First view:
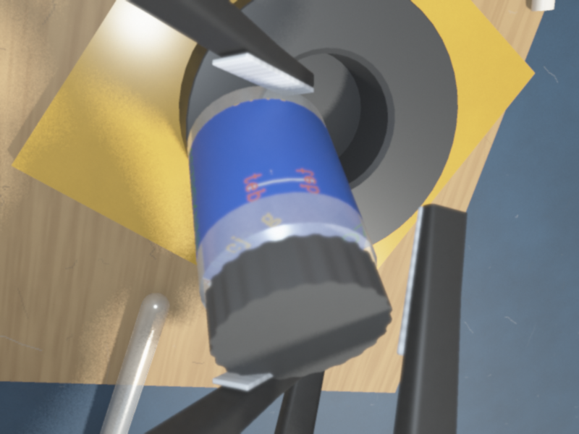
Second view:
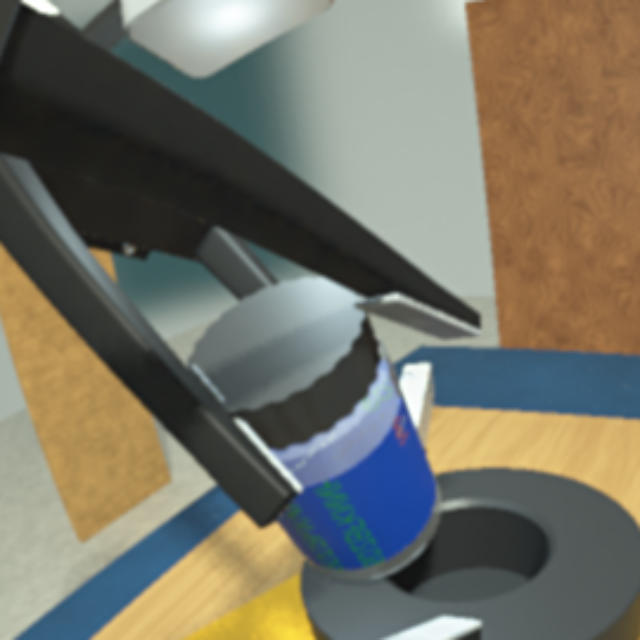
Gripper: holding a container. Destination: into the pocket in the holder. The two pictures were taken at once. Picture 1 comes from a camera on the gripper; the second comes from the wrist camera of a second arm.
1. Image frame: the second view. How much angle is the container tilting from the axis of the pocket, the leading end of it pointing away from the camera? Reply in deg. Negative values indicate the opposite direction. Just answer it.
24

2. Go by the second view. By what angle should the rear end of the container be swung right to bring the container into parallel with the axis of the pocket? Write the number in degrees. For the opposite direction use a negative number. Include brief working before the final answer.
Leading end at (368, 517)
50 mm back along its center line: (300, 392)
If it were straight, that would be at (336, 342)
The difference has a component of 34.6 px left
At about 4.29 px/mm, that's 34.6 / 4.29 = 8.1 mm
Its rear end leans asin(8.1 / 50) = 9° that way, so its leading end points right
Final answer: 9

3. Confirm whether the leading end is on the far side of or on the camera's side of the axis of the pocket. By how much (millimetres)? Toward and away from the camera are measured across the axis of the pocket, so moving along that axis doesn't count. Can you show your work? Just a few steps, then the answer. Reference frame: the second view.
The second view: leading end at (368, 517), pocket at (465, 544)
The first view: leading end at (257, 142), pocket at (326, 127)
Let g be the gap along the axis, d the offset away from the second view's camera, and s the offset to the right in the second view
s ≈ -25.1 mm
In the second view it looks 10.5 mm out along the axis: 0.83 g + 0.56 d + 0.05 s = 10.5
In the first view it looks -15.6 mm out along the axis: 0.39 g - 0.67 d + 0.63 s = -15.6
Solving: g = 10.3 mm, d = 5.7 mm
Final answer: 5.7 mm to the far side
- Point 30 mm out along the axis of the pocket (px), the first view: (361, 148)
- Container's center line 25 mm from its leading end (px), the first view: (271, 200)
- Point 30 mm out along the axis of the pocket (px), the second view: (453, 447)
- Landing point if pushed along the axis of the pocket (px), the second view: (375, 547)
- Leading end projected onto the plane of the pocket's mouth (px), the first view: (250, 135)
